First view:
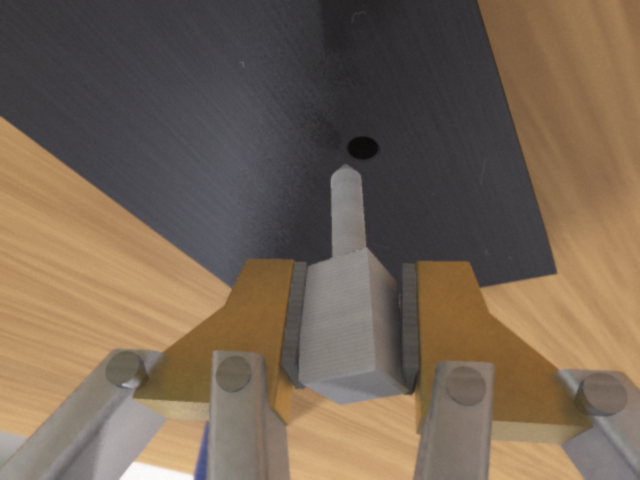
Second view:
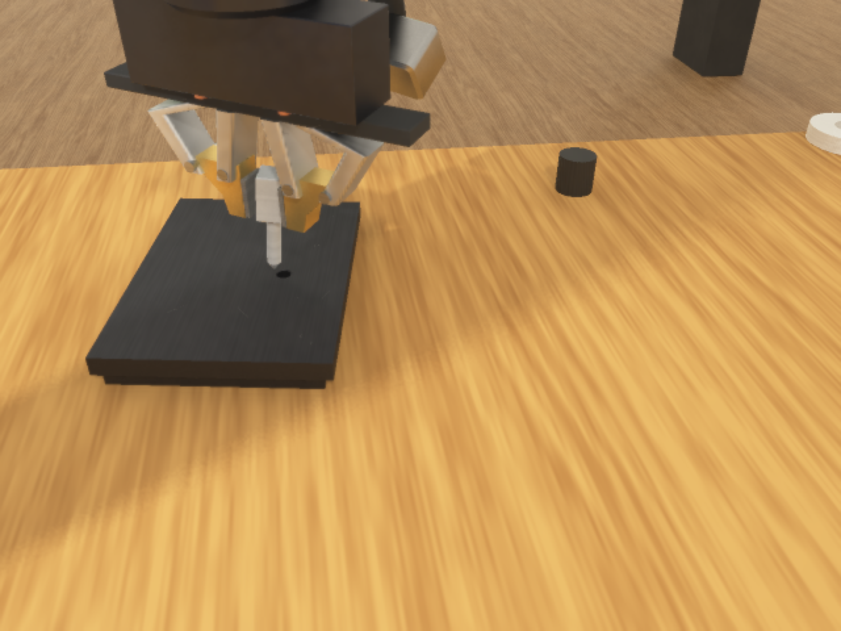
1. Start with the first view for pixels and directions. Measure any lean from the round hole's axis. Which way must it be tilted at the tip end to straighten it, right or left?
right
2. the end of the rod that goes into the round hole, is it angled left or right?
left
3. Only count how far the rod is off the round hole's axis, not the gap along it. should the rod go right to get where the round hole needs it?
yes
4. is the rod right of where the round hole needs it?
no
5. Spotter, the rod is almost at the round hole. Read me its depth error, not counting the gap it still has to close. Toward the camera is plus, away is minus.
-2 mm
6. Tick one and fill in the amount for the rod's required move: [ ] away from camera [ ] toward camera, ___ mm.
Toward camera, 2 mm
